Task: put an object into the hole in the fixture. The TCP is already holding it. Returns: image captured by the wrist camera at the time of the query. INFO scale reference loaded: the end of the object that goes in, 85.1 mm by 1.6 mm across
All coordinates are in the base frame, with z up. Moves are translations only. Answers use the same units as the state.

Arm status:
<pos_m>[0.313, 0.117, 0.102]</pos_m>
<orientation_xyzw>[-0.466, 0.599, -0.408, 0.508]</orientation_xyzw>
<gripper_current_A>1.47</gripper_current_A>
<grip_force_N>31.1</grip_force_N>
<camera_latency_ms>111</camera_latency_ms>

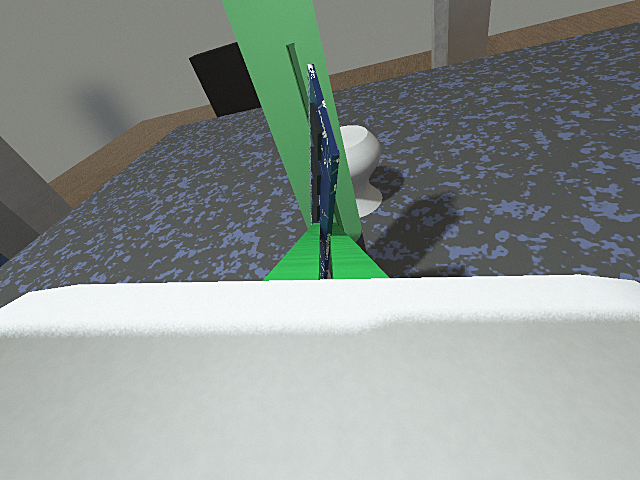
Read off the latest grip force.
31.1 N
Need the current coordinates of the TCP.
[0.313, 0.117, 0.102]
